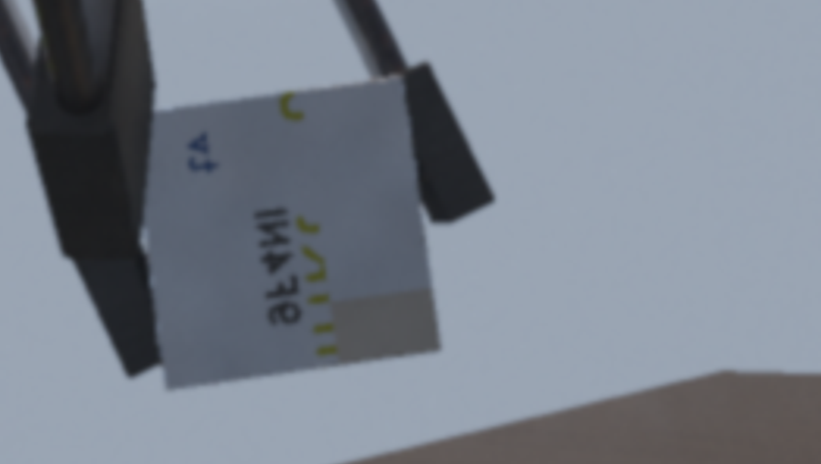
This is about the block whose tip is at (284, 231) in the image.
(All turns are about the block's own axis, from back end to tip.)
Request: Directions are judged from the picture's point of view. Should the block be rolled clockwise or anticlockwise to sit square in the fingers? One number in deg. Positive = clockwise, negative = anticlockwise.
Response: -18
